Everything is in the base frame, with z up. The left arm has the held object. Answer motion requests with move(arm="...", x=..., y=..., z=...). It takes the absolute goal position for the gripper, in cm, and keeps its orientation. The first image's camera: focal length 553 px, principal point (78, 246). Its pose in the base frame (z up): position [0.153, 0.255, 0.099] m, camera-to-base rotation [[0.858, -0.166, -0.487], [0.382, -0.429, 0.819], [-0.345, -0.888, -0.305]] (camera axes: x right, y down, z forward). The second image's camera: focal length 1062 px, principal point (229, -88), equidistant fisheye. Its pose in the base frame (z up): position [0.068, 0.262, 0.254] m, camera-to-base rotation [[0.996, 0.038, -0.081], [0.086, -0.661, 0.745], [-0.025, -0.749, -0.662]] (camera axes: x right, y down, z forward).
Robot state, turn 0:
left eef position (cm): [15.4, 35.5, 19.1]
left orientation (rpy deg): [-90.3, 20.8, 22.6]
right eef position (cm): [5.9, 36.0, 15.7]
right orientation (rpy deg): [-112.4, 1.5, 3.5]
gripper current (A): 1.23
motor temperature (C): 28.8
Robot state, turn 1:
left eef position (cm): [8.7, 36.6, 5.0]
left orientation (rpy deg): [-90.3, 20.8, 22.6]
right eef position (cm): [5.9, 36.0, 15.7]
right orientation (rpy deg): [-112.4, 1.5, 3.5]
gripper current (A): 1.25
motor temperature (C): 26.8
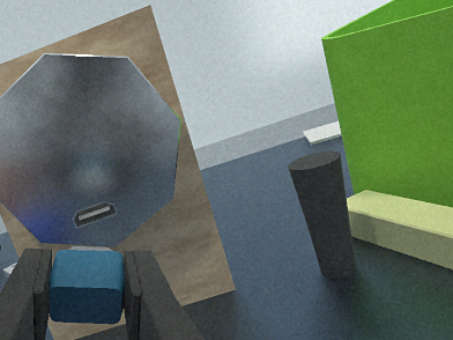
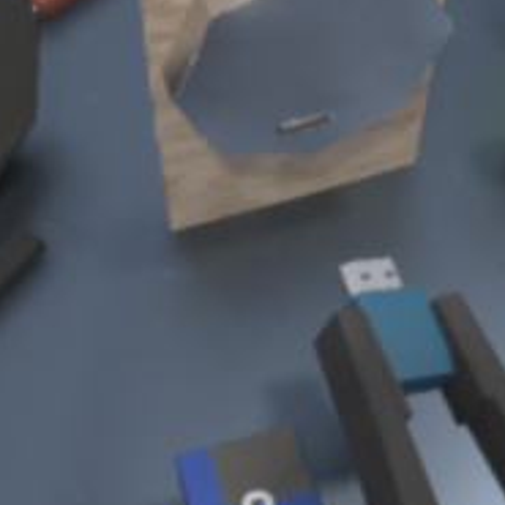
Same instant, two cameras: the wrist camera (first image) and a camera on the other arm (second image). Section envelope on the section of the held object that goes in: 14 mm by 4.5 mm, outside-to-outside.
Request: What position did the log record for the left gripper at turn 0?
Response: [15.4, 35.5, 19.1]
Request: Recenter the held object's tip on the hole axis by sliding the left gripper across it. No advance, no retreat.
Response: move(arm="left", x=8.7, y=36.6, z=4.9)
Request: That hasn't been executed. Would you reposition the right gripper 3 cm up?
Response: move(arm="right", x=5.9, y=36.0, z=18.7)
